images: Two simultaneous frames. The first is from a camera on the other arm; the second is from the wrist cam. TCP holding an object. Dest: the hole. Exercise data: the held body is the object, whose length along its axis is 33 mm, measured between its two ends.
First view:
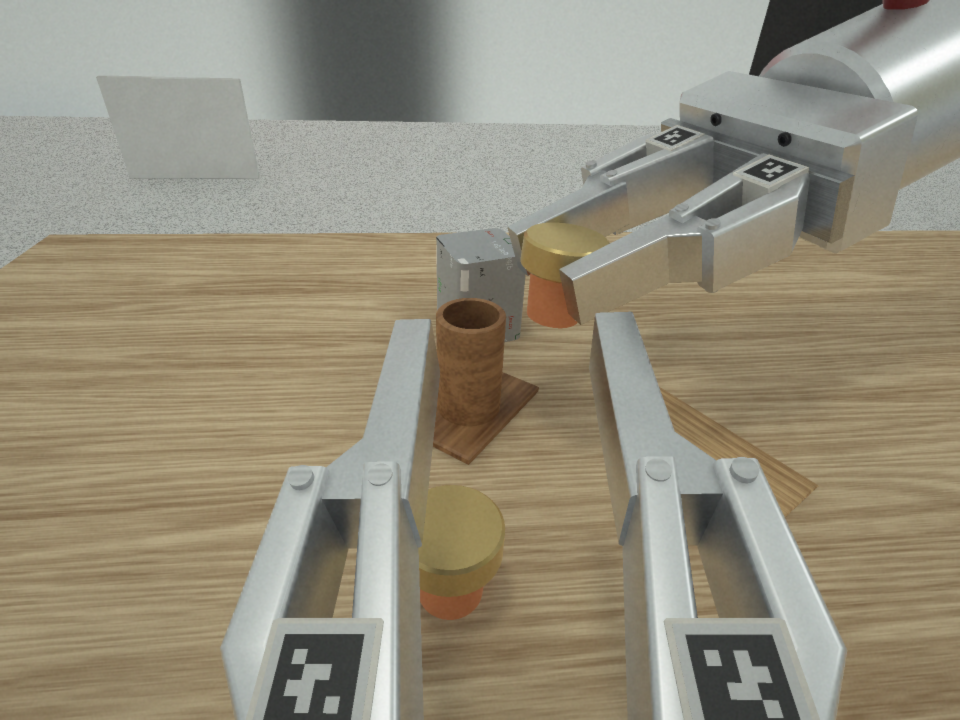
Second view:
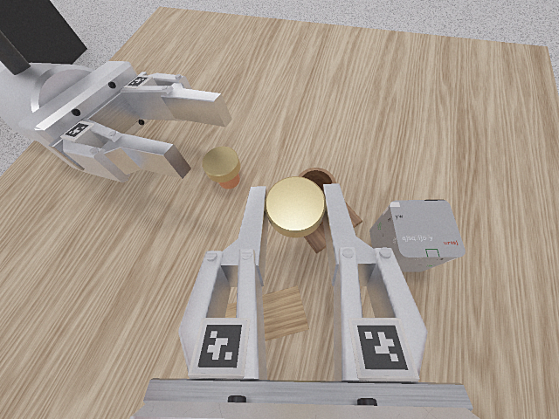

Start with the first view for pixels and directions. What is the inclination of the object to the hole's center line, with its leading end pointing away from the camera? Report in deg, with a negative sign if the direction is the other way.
-2

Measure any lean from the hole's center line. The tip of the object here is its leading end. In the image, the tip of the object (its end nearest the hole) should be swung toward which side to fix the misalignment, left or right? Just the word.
right

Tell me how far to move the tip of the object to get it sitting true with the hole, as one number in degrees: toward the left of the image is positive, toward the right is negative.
-3°
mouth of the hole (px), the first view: [471, 314]
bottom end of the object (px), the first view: [552, 315]
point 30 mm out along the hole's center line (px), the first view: [473, 244]
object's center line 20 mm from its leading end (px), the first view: [561, 269]
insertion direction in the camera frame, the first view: [-0.03, 0.82, 0.57]
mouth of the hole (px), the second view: [315, 184]
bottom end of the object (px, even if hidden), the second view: [295, 221]
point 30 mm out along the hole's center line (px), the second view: [319, 158]
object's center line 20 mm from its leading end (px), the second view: [295, 211]
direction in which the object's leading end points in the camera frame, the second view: [0.07, 0.37, 0.93]
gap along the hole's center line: 2.2 mm
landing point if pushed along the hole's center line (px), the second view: [295, 222]
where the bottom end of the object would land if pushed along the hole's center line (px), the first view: [552, 319]
